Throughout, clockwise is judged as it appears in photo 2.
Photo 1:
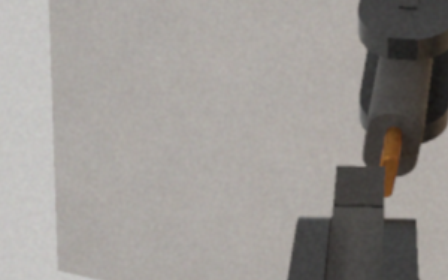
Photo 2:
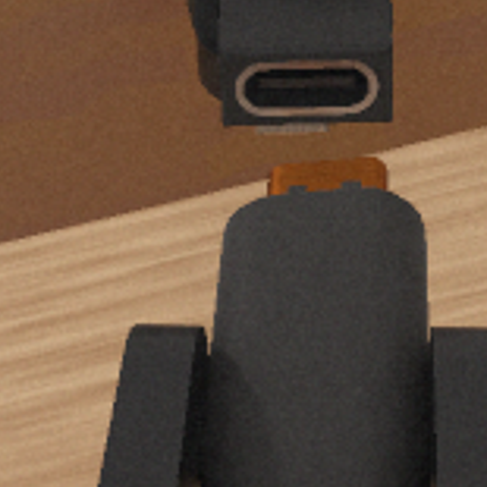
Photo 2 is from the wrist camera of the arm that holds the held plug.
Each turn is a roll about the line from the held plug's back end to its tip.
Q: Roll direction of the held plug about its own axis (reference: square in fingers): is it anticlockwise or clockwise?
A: anticlockwise
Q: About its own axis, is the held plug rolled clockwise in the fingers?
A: no
